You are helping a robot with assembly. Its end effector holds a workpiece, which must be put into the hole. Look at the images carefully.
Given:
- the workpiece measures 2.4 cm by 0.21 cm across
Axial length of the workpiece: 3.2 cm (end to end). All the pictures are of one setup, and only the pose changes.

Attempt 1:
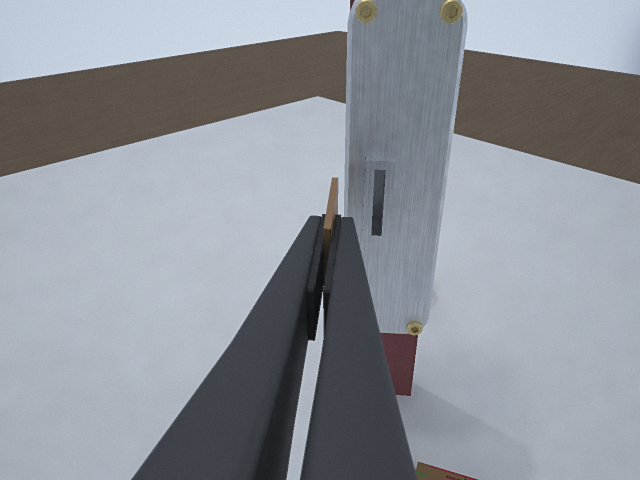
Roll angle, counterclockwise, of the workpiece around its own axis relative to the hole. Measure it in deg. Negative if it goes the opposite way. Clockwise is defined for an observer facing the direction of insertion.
0
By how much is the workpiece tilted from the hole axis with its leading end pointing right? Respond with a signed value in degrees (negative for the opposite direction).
0
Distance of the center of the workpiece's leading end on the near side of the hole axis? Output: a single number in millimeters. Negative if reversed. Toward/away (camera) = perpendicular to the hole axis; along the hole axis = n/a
-1
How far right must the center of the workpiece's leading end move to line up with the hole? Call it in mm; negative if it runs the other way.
+15
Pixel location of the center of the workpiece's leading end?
(335, 208)

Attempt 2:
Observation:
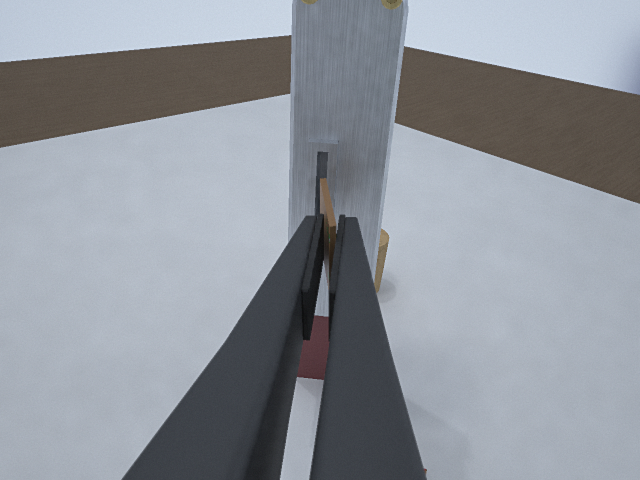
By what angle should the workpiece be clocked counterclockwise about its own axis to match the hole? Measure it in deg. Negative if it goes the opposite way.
-3
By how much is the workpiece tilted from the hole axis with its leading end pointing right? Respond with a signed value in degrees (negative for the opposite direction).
-10
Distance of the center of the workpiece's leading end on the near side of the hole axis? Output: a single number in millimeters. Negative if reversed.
-5
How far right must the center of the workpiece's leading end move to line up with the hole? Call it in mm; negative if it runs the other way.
-3
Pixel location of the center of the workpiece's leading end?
(323, 210)

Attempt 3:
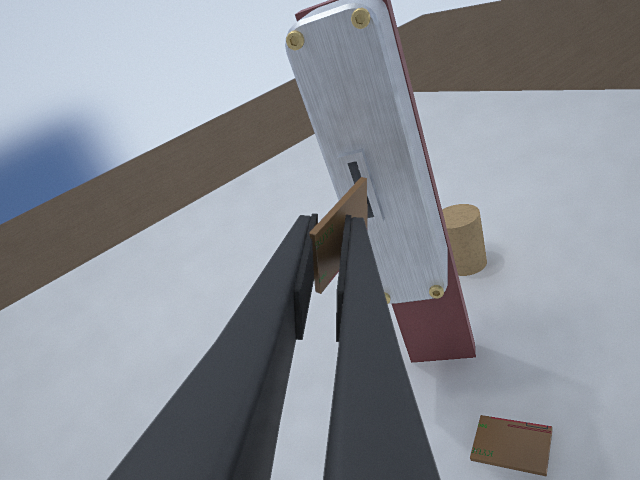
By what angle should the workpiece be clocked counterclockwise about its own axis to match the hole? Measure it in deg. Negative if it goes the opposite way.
+18
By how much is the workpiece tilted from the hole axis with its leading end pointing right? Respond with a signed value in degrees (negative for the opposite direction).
+17
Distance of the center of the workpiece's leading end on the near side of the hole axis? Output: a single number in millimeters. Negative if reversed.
+12
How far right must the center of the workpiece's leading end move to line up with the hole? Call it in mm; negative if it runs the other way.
-3
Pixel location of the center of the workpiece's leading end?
(364, 207)

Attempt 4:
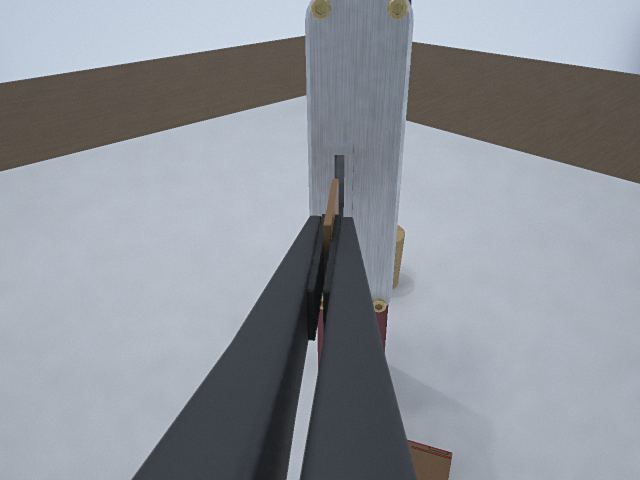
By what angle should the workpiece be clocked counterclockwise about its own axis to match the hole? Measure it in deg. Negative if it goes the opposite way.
0
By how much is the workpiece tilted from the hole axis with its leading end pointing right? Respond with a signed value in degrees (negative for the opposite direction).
0
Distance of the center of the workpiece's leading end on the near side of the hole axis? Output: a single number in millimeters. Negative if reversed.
0
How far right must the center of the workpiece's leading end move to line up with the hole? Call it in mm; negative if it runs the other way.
0
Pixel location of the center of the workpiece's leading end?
(335, 210)

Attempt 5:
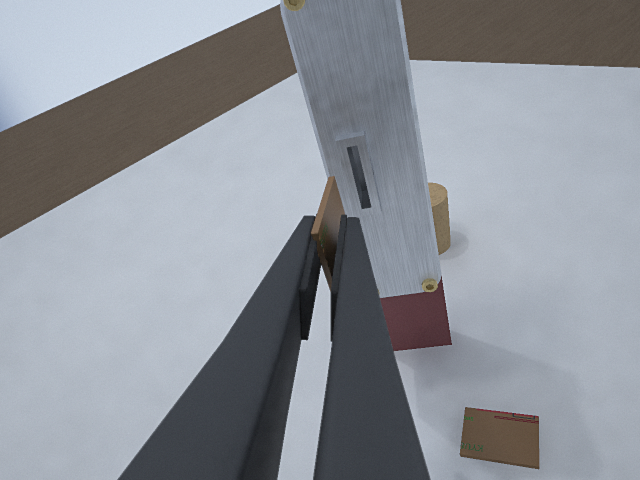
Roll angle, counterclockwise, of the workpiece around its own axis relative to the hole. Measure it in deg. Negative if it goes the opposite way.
+1
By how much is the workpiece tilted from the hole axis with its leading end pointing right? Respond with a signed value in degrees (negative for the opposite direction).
+6
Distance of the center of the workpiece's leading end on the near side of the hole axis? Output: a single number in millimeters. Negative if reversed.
-5
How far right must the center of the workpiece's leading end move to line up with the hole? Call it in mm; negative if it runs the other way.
+6
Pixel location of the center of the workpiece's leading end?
(340, 206)
